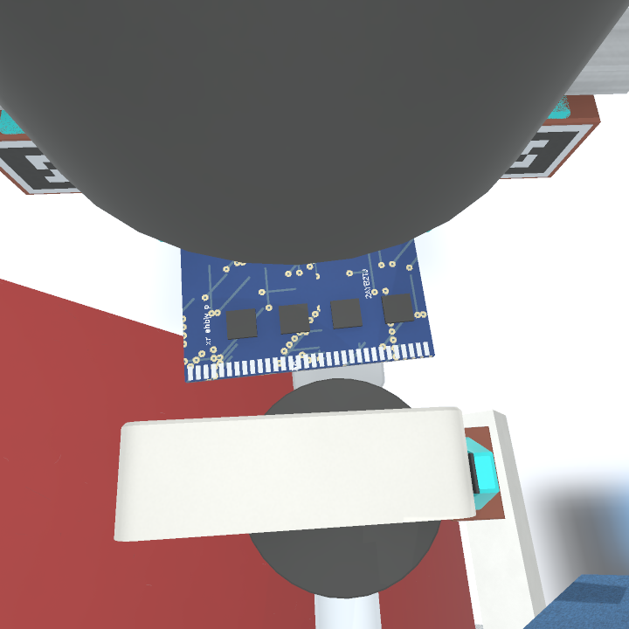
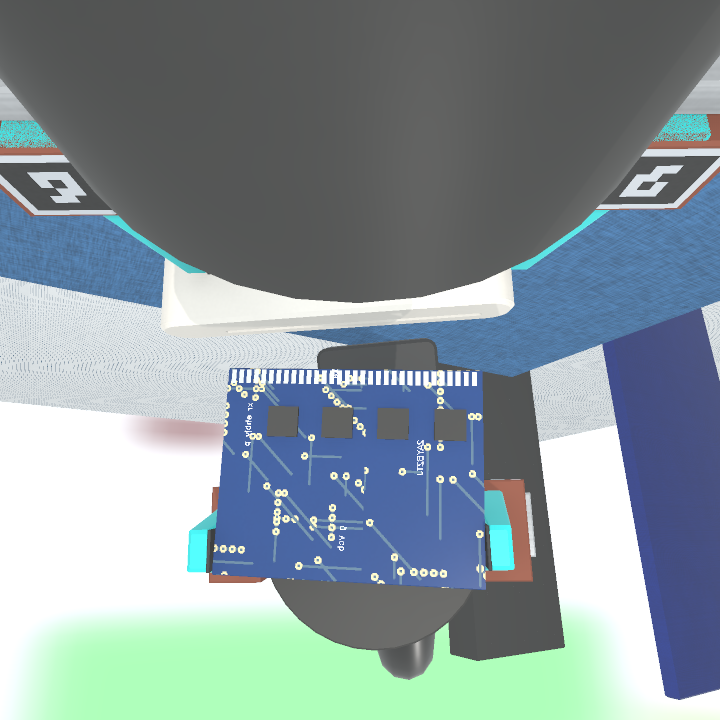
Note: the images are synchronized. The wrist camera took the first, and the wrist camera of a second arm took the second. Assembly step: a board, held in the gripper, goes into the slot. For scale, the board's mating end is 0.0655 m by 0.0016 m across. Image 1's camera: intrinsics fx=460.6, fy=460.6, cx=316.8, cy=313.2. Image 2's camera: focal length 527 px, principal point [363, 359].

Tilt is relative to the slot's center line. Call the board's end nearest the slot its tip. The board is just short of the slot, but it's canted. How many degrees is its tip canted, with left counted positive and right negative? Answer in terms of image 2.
-3°

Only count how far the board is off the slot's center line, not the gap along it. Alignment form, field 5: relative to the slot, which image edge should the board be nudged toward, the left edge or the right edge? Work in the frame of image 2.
Left edge

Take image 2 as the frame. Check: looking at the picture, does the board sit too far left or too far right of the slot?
Too far right

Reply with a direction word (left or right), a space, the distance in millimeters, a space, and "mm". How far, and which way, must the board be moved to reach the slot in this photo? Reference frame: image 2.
left 1 mm

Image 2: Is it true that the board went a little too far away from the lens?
Yes
